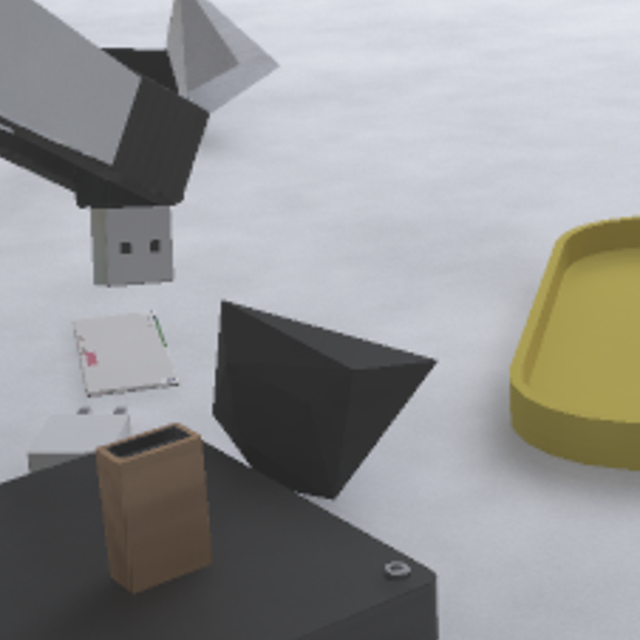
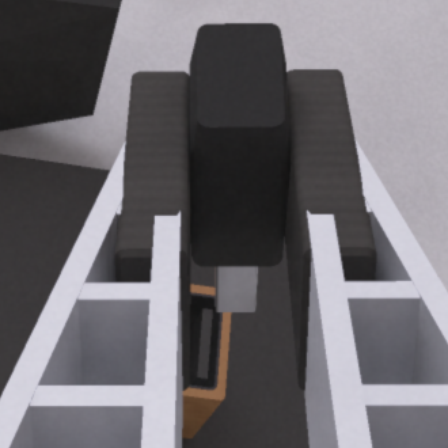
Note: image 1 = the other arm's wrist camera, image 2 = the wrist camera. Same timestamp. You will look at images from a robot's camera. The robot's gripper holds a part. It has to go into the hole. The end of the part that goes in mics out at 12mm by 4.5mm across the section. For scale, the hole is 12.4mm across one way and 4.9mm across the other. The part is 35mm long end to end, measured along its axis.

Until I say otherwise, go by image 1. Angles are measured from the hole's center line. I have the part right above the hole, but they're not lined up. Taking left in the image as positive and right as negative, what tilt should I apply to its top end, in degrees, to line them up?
3°
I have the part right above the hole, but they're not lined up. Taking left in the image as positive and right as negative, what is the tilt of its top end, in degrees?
-3°
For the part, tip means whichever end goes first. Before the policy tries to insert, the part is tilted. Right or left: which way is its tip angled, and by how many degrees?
Left, 3 degrees
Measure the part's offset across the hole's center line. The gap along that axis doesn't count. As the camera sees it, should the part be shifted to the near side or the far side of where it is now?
the near side
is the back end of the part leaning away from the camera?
yes
